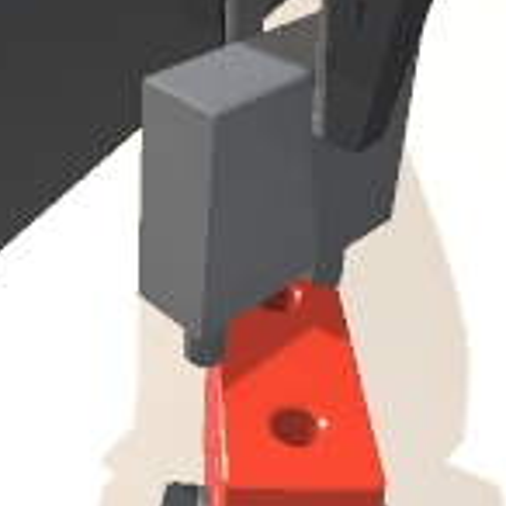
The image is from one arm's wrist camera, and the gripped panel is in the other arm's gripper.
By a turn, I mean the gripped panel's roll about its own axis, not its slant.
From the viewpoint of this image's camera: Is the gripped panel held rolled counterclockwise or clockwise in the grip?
clockwise
